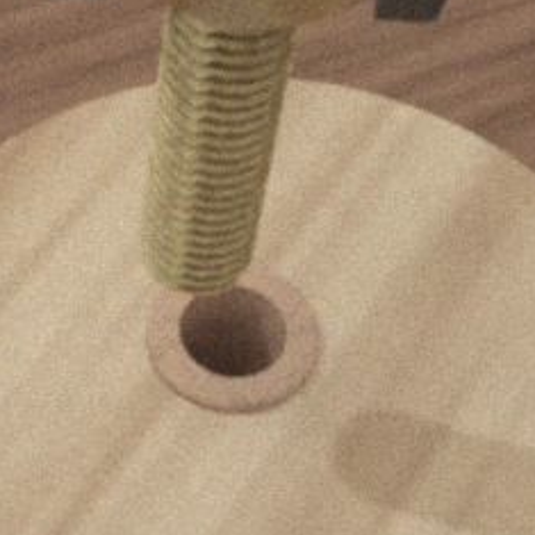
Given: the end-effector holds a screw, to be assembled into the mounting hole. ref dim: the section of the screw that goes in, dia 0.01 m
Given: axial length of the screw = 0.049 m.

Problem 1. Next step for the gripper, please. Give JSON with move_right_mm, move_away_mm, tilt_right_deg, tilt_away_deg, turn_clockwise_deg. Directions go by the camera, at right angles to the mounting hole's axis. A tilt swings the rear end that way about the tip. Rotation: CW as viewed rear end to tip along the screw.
{"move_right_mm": 4.3, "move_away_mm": 7.0, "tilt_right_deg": -2, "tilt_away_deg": 0, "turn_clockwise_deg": 0}
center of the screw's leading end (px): (195, 250)
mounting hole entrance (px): (233, 330)
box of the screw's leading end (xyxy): [140, 205, 250, 297]
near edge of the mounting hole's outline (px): (227, 377)
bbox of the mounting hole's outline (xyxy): [178, 285, 287, 378]
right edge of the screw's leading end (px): (250, 258)
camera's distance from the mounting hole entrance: 18.0 cm
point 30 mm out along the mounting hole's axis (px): (260, 141)
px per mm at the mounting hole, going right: 10.2
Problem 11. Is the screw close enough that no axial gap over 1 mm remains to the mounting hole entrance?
no
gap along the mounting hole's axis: 22.8 mm
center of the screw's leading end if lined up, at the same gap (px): (252, 192)
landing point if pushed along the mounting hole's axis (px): (181, 386)
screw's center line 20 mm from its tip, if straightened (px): (211, 103)
